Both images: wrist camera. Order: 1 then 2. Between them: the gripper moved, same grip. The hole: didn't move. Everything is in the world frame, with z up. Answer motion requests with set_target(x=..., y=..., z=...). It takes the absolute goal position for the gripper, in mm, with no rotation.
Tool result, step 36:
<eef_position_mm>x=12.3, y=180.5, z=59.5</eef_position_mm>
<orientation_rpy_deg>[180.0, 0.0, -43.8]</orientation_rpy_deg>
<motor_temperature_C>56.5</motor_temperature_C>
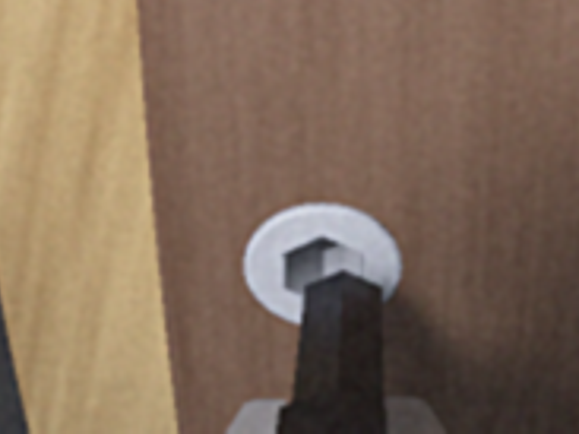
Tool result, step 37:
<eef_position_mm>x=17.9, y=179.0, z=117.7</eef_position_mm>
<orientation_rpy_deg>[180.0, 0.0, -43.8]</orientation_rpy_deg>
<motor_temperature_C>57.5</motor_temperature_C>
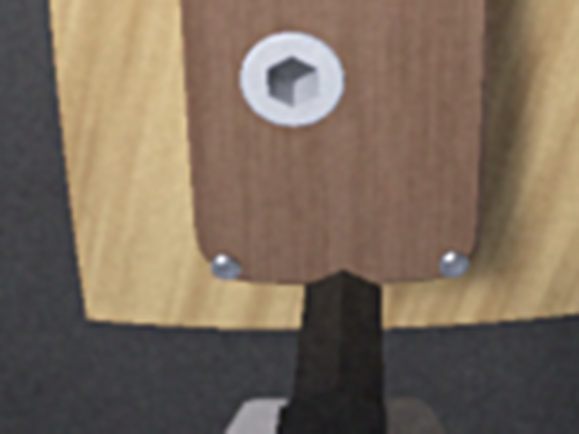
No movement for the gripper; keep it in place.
set_target(x=17.9, y=179.0, z=117.7)
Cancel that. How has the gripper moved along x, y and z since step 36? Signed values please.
x=5.6, y=-1.5, z=58.2
